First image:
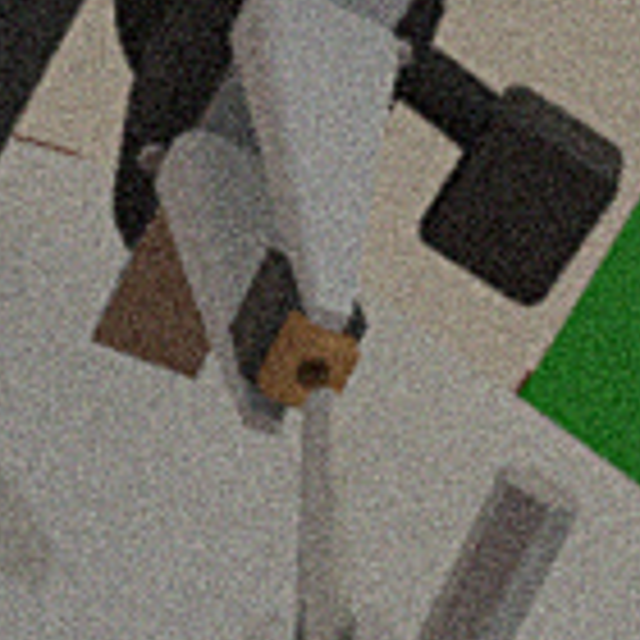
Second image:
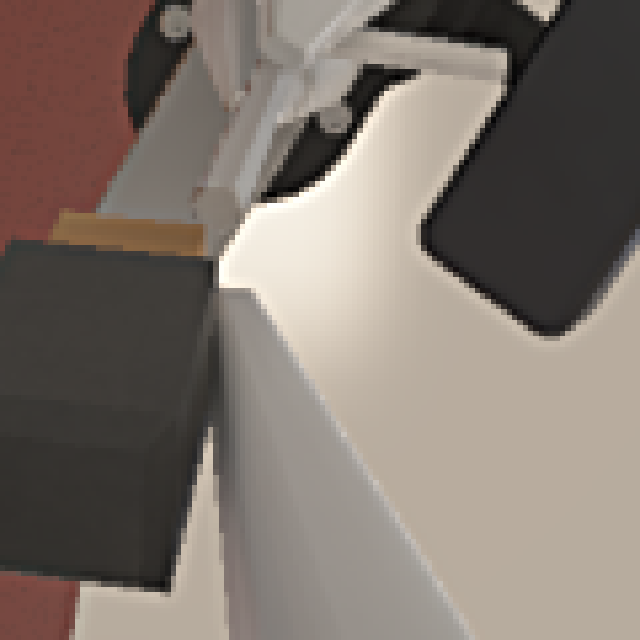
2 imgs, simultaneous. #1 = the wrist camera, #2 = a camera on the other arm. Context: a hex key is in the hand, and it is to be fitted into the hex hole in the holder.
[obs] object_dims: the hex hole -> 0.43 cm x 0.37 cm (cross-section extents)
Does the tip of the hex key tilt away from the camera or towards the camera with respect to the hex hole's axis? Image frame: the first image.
away
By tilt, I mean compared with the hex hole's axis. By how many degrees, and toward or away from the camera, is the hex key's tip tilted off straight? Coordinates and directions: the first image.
7 degrees, away from the camera.
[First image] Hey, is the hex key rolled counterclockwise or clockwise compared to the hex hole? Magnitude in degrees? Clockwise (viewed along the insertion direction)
counterclockwise, 4°
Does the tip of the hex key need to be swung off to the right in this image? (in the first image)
No.
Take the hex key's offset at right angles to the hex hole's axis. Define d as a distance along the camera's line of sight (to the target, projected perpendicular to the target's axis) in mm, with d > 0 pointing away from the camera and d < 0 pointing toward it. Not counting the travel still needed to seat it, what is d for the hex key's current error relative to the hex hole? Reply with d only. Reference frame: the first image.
-4.5
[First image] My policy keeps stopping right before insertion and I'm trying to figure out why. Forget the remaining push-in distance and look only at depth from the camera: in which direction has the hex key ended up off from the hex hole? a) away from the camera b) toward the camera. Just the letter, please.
b
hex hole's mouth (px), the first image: (313, 377)
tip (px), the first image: (322, 405)
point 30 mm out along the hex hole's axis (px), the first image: (360, 512)
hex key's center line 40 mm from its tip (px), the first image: (323, 606)
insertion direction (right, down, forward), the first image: [-0.17, -0.43, 0.89]
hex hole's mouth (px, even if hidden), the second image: (133, 273)
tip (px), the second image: (217, 207)
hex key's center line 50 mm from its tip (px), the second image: (275, 69)
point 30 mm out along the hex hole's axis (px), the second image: (197, 90)
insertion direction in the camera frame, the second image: [-0.18, 0.35, -0.92]
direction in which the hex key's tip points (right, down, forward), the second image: [-0.19, 0.18, -0.97]
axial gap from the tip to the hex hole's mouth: 16.3 mm
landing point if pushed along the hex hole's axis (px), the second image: (185, 323)
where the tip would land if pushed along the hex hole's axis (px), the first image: (300, 341)
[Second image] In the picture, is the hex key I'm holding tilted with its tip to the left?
Yes
